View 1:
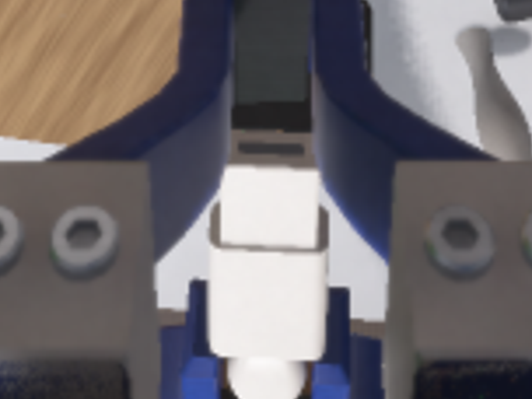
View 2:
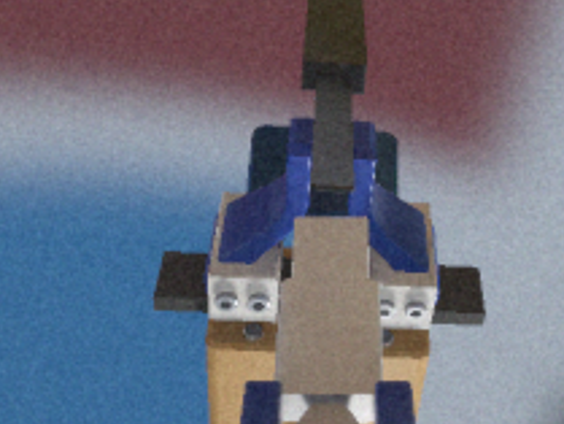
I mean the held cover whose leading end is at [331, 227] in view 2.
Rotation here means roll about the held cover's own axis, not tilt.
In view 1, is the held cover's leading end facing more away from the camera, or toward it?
Toward
